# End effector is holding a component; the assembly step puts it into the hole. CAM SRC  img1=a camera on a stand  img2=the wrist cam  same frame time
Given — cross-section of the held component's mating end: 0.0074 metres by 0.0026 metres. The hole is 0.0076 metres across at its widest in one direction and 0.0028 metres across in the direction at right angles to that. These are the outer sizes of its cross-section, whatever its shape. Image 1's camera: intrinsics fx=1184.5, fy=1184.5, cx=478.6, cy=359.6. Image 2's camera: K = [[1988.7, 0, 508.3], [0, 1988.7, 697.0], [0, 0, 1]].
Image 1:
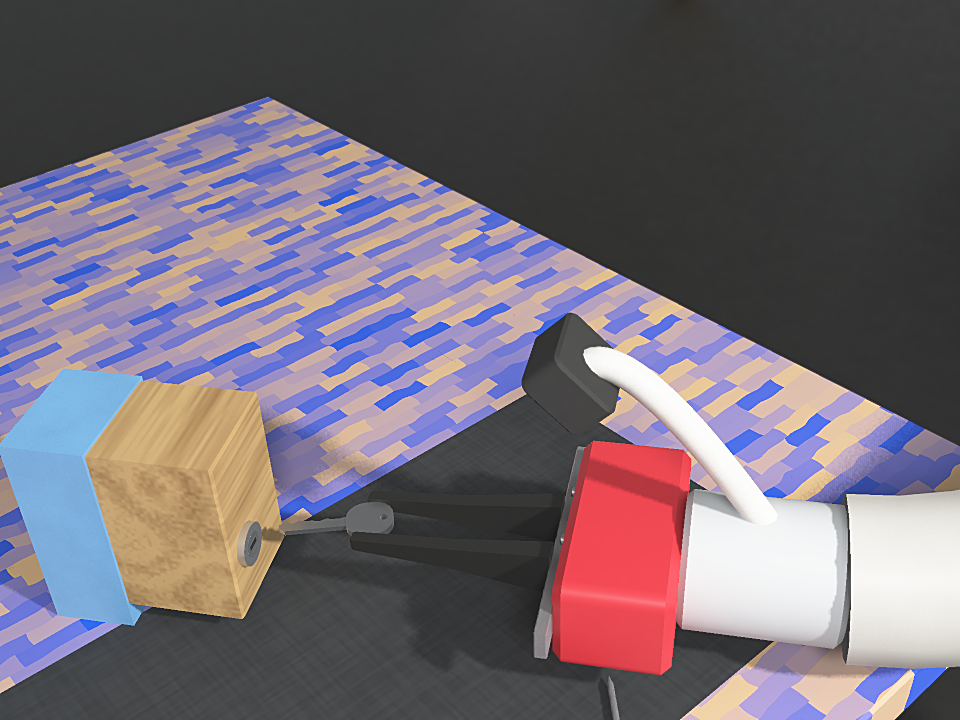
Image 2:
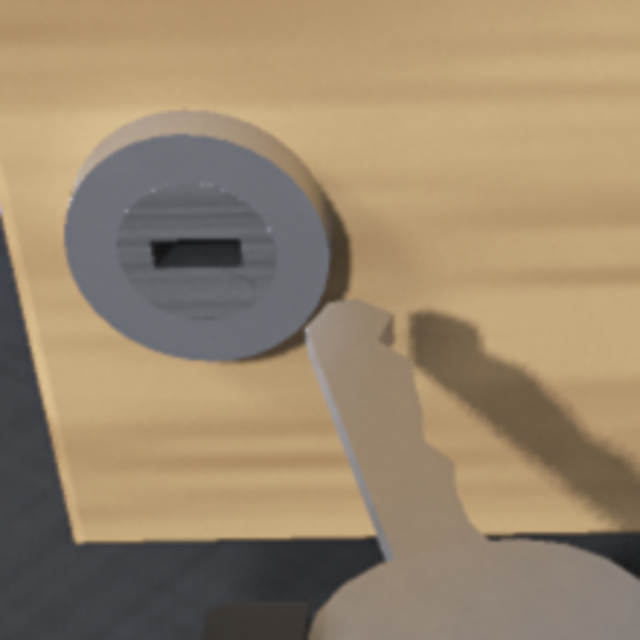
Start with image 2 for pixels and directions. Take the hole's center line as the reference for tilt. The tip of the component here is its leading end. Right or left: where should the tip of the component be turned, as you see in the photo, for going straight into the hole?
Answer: right
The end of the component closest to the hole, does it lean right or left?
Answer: It leans left.
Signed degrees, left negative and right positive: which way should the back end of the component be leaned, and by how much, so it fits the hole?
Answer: -15°
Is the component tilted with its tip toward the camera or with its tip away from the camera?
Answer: It's tilted 5° with its tip away from the camera.
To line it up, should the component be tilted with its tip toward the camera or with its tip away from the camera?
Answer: Tilt it 5° with its tip toward the camera.
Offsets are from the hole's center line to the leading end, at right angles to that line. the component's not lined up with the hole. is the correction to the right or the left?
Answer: to the left
